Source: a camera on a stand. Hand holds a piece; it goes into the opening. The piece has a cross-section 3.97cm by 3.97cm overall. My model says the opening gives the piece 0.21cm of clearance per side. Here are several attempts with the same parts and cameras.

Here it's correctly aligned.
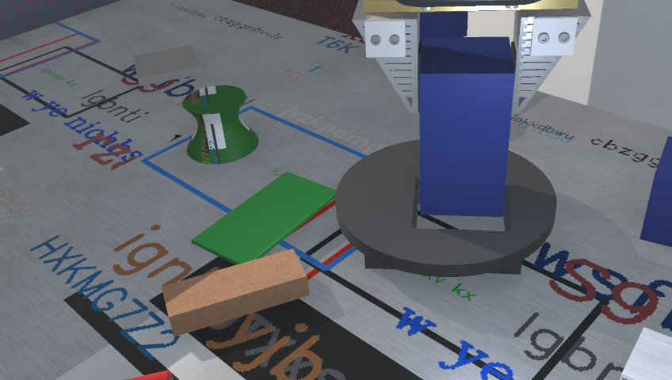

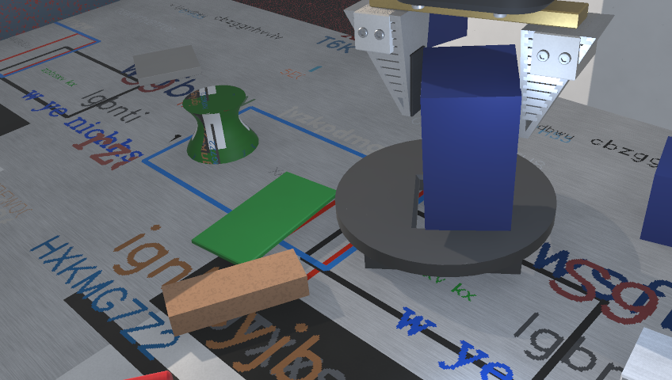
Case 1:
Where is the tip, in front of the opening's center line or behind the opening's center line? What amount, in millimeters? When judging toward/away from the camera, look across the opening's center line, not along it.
12.1 mm in front
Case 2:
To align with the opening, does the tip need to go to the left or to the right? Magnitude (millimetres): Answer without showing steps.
3.2 mm left
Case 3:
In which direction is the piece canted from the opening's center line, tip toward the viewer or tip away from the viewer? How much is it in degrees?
7° away
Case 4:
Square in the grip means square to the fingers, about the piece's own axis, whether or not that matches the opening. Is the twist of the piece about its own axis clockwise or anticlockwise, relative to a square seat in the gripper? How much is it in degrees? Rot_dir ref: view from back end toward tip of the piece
23° anticlockwise

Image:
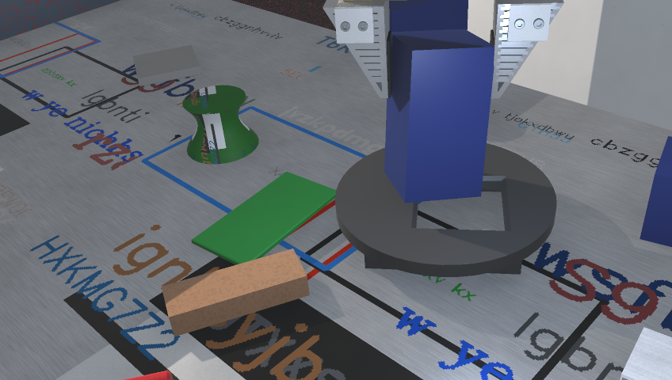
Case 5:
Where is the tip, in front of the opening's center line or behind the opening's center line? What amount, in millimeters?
7.5 mm behind
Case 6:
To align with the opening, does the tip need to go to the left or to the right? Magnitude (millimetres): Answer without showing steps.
15.4 mm right
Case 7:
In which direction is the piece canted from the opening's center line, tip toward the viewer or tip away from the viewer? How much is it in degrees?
10° toward
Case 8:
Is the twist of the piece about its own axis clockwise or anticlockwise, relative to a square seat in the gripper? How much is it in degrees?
20° anticlockwise
